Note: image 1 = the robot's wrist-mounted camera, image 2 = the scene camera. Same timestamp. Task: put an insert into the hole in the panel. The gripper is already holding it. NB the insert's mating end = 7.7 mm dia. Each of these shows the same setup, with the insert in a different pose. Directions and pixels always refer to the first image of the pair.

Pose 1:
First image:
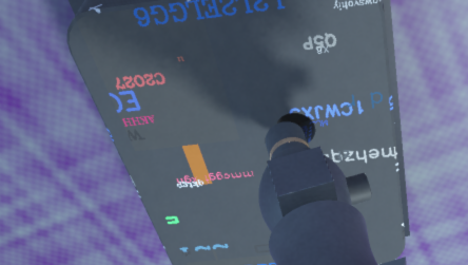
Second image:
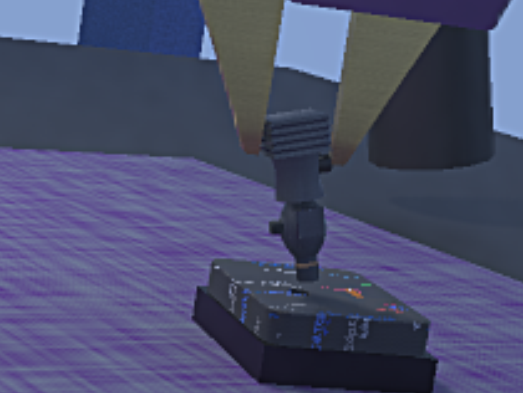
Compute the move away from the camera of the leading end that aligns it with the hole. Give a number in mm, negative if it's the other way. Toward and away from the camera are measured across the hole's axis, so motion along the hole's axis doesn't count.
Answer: 1.4
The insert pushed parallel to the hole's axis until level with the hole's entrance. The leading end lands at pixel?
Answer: (286, 122)
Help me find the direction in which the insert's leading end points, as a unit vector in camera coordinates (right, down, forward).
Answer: [-0.26, -0.70, 0.66]

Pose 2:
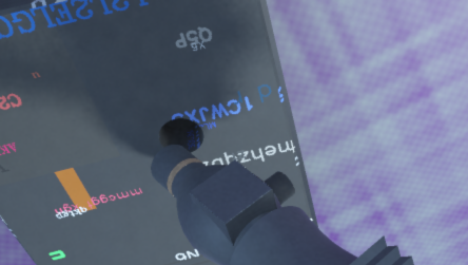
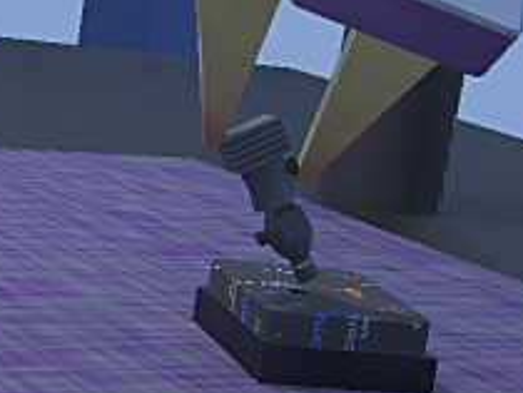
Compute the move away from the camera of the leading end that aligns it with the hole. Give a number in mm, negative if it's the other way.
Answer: -2.2
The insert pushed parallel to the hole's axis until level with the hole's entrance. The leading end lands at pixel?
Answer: (167, 147)
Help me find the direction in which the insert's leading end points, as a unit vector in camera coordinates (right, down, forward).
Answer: [-0.70, -0.55, 0.45]

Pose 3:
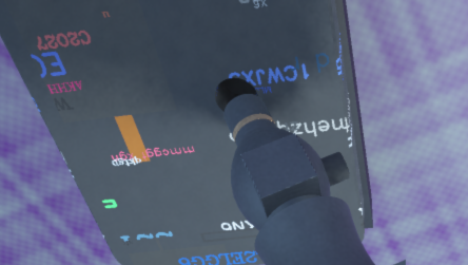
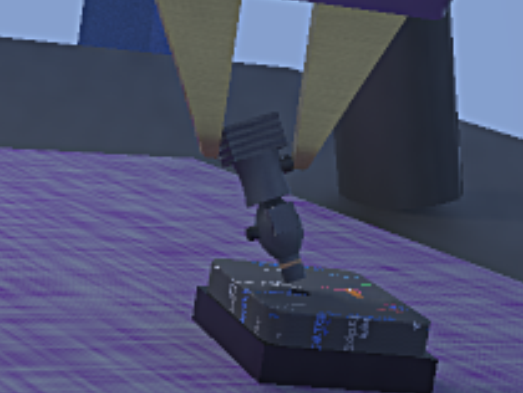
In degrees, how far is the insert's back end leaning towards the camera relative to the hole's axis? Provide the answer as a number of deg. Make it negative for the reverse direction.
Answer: -8
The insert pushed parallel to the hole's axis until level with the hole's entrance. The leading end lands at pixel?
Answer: (246, 99)
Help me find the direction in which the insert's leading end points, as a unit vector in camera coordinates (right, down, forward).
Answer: [-0.41, -0.79, 0.46]
